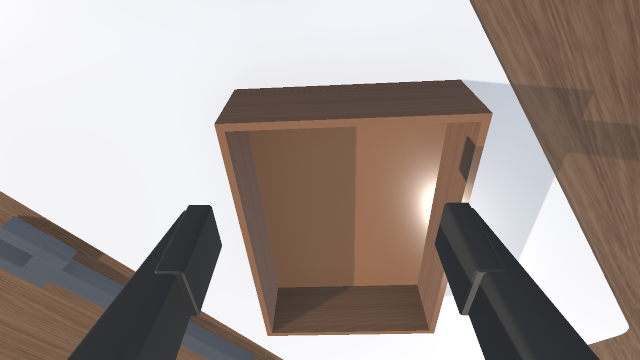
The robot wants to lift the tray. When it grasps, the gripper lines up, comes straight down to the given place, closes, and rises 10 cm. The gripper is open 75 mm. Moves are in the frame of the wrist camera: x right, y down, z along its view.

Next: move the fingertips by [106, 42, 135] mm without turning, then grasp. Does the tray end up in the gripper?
Yes.

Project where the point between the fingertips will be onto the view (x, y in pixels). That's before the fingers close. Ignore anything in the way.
[467, 257]
